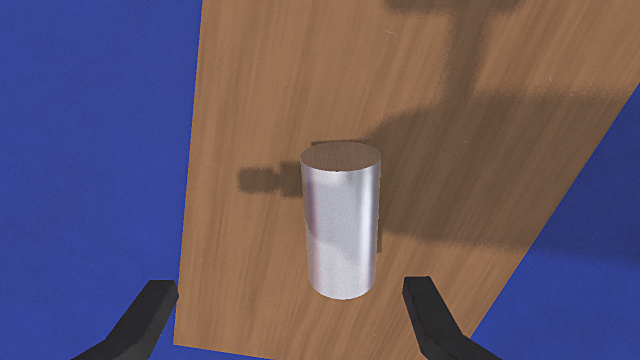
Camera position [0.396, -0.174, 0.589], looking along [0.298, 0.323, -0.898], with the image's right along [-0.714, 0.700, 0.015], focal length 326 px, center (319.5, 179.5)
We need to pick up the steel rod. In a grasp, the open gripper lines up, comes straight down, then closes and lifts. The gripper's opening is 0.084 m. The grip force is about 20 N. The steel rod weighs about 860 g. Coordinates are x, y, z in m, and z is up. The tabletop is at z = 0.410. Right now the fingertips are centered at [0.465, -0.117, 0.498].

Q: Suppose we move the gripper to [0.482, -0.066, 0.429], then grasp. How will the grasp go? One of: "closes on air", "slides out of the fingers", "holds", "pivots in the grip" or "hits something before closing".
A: pivots in the grip
